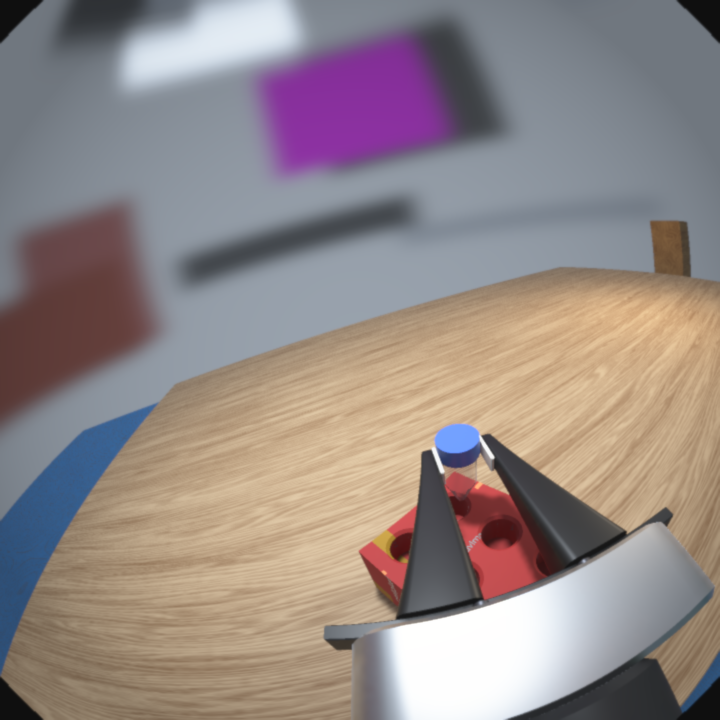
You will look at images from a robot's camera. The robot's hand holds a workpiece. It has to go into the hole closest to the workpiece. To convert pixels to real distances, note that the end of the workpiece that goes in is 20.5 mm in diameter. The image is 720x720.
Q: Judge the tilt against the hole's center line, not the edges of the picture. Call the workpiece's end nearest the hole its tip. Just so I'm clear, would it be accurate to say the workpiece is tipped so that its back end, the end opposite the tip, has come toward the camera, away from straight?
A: Yes

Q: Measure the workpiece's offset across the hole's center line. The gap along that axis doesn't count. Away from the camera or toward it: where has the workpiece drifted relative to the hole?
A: Away from it

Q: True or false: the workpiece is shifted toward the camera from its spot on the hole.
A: False

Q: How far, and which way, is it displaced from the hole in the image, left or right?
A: 7.3 mm right

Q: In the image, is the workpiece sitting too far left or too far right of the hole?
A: Right
